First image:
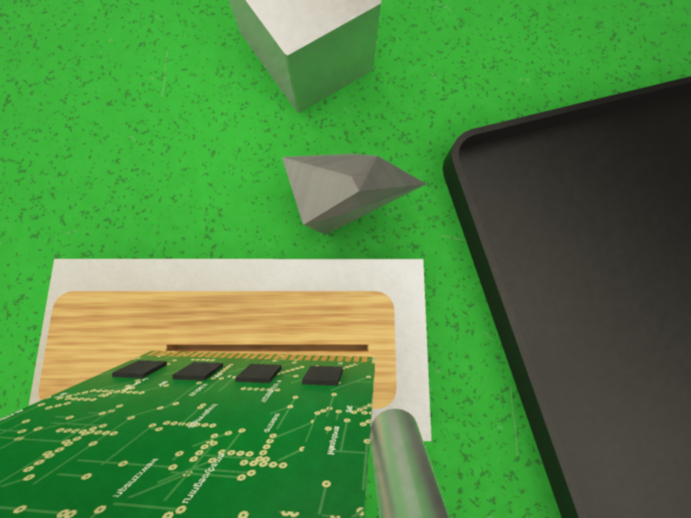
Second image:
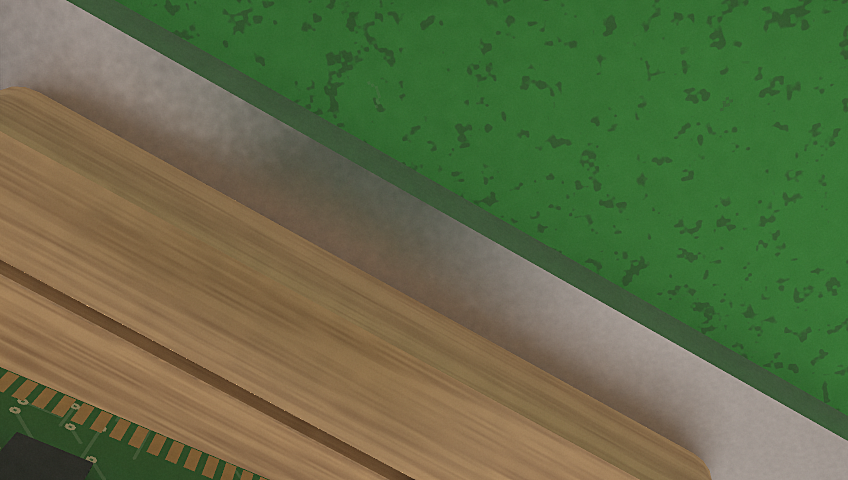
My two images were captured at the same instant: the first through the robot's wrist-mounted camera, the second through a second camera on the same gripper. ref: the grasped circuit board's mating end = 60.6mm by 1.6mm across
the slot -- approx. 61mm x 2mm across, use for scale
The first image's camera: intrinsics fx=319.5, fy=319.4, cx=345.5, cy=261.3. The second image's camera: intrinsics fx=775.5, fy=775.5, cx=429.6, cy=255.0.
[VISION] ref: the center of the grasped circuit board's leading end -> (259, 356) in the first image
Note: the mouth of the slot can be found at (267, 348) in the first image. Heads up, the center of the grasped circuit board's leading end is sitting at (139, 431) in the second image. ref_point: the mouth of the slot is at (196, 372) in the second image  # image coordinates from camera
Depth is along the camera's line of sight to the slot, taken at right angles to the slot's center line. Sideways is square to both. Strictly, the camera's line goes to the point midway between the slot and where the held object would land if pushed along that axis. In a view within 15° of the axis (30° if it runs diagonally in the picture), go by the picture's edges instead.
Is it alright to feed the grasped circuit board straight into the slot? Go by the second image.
No. Tilt the grasped circuit board's back end 5° left and 14° to the far side, pivoting on its leading end. Move the grasped circuit board 1.1 mm right and 0.9 mm to the far side. Then slide it straight in.
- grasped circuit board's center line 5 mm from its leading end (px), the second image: (124, 456)
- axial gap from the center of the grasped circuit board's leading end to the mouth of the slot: 13.2 mm
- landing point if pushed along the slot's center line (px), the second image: (192, 362)
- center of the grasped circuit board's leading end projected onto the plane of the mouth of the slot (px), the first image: (270, 351)
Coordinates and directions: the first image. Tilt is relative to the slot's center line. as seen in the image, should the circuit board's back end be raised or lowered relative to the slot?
it should be raised.
